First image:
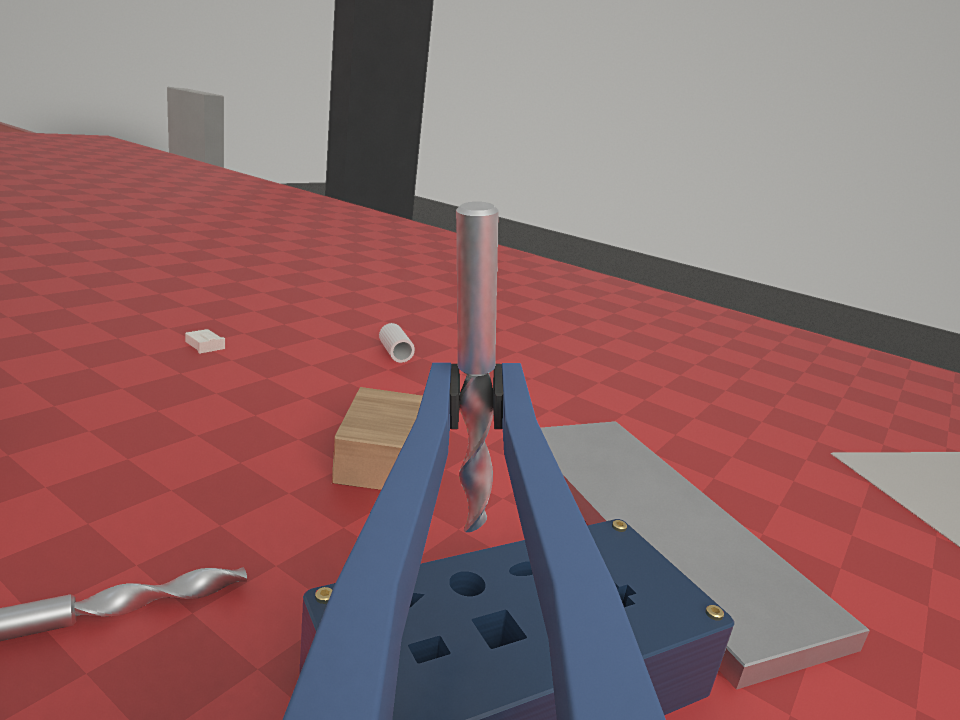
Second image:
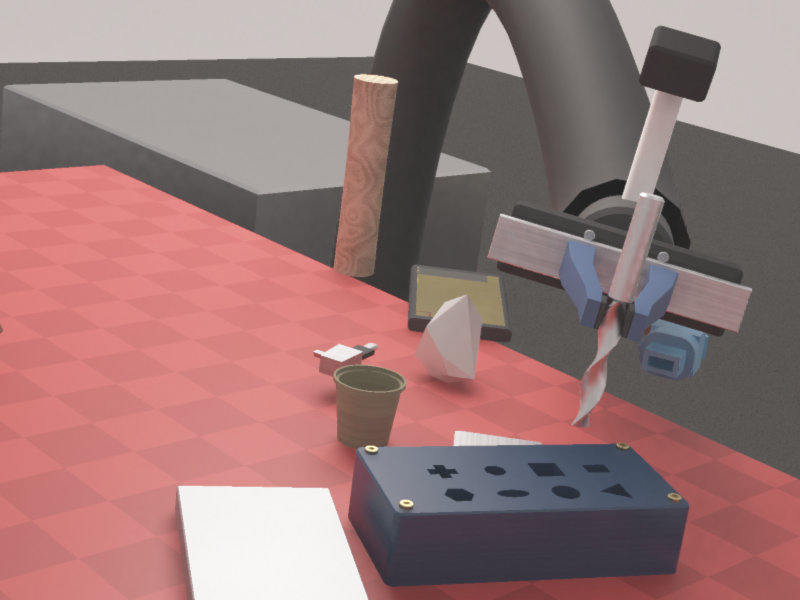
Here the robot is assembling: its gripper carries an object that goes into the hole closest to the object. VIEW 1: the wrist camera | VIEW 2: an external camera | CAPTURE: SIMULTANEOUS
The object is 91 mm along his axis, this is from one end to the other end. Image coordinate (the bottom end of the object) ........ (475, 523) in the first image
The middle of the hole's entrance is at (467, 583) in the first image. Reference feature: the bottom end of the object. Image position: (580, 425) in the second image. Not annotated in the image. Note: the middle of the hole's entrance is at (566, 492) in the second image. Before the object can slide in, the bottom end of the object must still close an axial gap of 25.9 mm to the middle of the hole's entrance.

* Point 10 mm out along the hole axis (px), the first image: (471, 556)
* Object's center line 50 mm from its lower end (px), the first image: (476, 369)
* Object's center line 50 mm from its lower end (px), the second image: (619, 301)
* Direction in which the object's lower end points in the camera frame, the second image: [-0.26, 0.94, 0.21]
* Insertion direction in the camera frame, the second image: [-0.12, 0.94, 0.31]
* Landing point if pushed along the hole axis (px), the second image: (569, 486)
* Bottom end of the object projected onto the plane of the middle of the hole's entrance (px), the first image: (464, 595)
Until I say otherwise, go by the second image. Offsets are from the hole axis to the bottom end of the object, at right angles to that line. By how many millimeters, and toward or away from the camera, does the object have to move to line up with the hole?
5.4 mm toward the camera.
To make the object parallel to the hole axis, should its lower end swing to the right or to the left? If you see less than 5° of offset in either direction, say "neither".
Right
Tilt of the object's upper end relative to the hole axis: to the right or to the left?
Right
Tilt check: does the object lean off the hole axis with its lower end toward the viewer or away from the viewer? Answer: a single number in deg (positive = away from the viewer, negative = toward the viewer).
-6.6
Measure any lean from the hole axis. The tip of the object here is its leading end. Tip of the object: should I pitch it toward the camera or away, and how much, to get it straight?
Away, 6.6°
